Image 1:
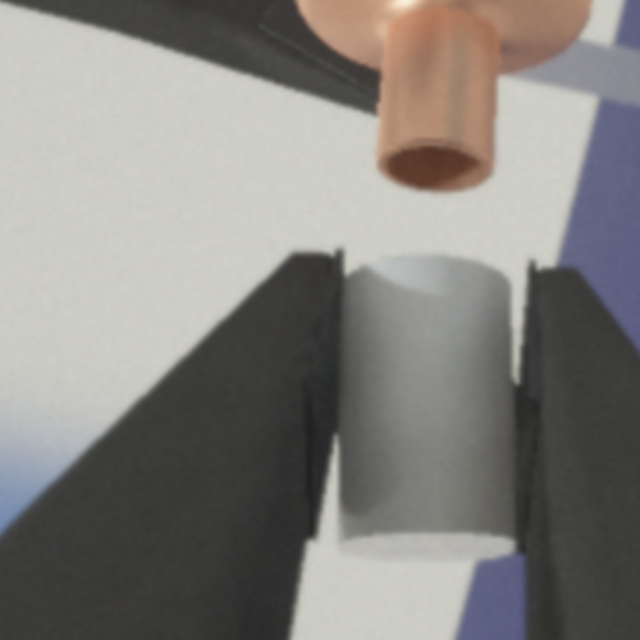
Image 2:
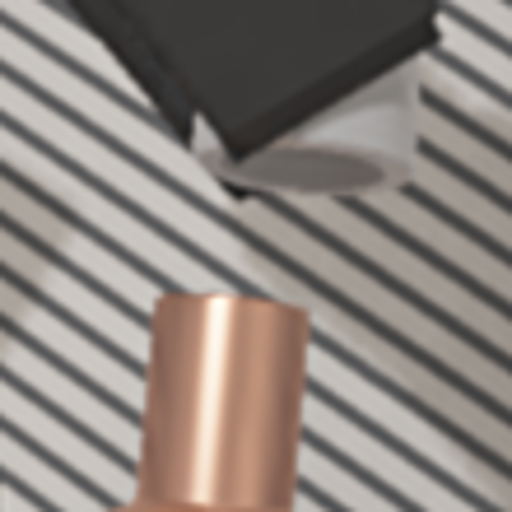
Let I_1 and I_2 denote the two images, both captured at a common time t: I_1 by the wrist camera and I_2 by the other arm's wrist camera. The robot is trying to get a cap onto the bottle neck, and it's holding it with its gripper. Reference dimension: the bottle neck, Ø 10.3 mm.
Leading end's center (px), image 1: (425, 285)
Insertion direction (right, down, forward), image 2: [-0.09, 0.99, -0.11]
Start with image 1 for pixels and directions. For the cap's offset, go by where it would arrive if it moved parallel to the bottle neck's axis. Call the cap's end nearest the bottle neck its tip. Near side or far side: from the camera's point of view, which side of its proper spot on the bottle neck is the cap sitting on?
Far side
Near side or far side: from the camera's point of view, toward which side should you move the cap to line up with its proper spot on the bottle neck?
Near side
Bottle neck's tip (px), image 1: (434, 168)
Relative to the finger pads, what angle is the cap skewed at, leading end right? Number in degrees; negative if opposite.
-4
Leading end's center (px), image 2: (302, 170)
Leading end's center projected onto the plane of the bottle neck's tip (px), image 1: (431, 187)
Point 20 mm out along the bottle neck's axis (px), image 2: (259, 9)
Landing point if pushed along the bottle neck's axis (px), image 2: (290, 308)
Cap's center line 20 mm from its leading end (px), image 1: (428, 516)
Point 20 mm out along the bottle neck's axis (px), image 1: (422, 394)
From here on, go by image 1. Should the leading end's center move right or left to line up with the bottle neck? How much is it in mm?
Right, 0.2 mm
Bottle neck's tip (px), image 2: (232, 304)
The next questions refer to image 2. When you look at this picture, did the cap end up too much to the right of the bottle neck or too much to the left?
right
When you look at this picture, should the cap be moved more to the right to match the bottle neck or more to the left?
left
